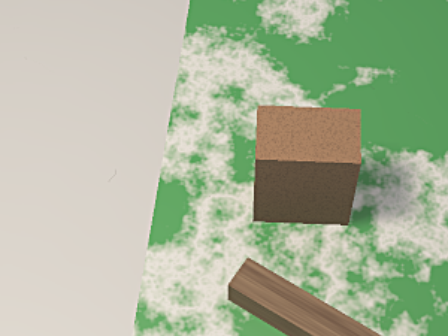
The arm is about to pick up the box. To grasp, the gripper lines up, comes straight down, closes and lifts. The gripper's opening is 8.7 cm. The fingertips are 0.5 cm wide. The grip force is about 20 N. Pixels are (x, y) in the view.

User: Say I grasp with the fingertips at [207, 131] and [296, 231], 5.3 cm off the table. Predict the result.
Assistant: A finger catches its edge, and pushes it aside.
